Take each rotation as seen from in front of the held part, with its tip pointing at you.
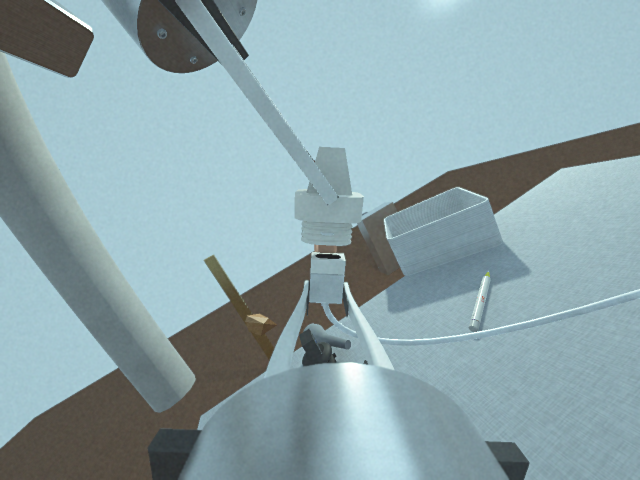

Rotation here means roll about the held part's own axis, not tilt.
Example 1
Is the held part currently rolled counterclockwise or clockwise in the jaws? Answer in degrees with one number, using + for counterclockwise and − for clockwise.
0

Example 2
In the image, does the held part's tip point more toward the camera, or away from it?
away
